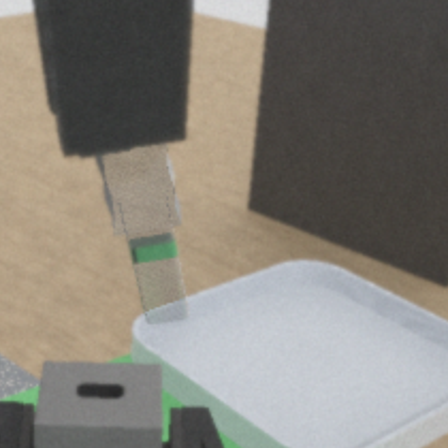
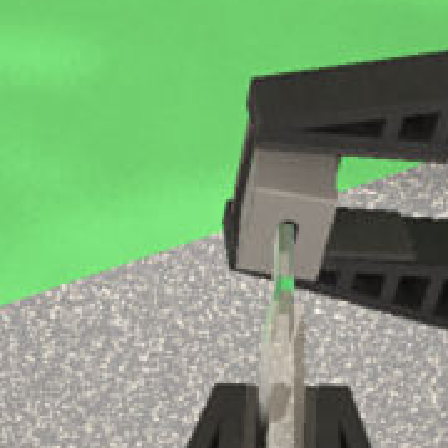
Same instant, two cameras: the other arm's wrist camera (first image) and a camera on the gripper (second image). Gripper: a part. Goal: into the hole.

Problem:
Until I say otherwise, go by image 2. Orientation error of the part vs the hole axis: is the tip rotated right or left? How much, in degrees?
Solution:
1 degree left

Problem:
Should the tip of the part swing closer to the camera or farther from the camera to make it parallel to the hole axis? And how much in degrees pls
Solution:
12 degrees farther

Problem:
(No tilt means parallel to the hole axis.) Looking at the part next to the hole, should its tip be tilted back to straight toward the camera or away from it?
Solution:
Its tip should be tilted back away from the camera.

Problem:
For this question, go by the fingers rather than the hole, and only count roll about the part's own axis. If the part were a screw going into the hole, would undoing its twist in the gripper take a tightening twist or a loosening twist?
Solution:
It would take a loosening twist of 11 degrees.

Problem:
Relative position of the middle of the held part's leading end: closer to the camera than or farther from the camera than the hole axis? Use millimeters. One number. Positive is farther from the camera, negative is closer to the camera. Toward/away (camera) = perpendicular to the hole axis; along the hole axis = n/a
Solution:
-9

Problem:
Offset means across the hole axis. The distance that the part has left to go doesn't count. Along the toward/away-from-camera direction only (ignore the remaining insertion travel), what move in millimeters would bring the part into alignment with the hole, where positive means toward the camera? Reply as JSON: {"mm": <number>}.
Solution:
{"mm": -9}
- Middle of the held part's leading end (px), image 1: (167, 317)
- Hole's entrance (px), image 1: (100, 390)
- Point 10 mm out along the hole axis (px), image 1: (100, 329)
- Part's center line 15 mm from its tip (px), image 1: (146, 218)
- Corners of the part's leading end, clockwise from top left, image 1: (145, 314), (189, 308), (190, 319), (146, 325)
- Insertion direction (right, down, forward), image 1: [-0.02, 0.86, 0.51]
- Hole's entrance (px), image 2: (286, 237)
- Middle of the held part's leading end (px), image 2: (283, 235)
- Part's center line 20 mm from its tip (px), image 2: (282, 352)
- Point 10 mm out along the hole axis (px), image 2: (285, 278)
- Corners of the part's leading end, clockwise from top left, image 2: (279, 221), (295, 223), (287, 248), (272, 246)
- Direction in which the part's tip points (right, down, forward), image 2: [0.00, -0.75, 0.66]
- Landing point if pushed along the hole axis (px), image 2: (284, 191)
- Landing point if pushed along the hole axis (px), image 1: (164, 383)

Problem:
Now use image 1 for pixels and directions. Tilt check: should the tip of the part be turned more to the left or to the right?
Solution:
left
